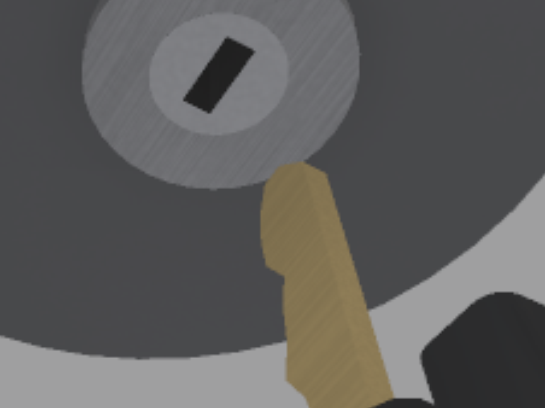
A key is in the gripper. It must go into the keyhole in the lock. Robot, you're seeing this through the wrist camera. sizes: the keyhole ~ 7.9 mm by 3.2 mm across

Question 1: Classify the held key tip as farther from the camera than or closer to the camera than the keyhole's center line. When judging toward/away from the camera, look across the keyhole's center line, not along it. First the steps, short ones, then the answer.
Tip at [283, 180], keyhole at [218, 75]
Gap along the axis ≈ 15.5 mm
Pushed straight in, it lands at [275, 89]
Its miss has a component of 19.0 px farther from the camera
Scale that way ≈ 9.17 px/mm
Offset = 19.0 / 9.17 = 2.1 mm
So: Farther

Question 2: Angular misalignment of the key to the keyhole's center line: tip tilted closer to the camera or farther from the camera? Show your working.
Tip at [283, 180]
20 mm back along its center line: [319, 322]
If it were straight, that would be at [298, 331]
The difference has a component of 7.4 px closer to the camera
At about 10.1 px/mm, that's 7.4 / 10.1 = 0.7 mm
Its tail end leans asin(0.7 / 20) = 2° that way, so its tip points farther from the camera
So: Farther

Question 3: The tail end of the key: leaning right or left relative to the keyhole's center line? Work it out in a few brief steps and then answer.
Tip at [283, 180]
20 mm back along its center line: [319, 322]
If it were straight, that would be at [298, 331]
The difference has a component of 22.0 px right
At about 13.77 px/mm, that's 22.0 / 13.77 = 1.6 mm
Its tail end leans asin(1.6 / 20) = 5° that way, so its tip points left
So: Right

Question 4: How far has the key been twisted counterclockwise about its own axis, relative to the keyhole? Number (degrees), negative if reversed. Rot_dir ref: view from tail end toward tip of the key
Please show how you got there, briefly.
Across its tip, its midline runs from [276, 190] to [291, 171]
Matched to the keyhole, that would run from [276, 190] to [290, 171]
So it's rolled about 2° clockwise
So: -2

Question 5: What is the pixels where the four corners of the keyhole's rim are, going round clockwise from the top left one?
[226, 35], [255, 50], [210, 114], [182, 100]

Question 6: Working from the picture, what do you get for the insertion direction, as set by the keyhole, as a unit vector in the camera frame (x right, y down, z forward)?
[0.12, -0.65, 0.75]

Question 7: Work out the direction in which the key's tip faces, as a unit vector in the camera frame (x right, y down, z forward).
[0.05, -0.62, 0.78]
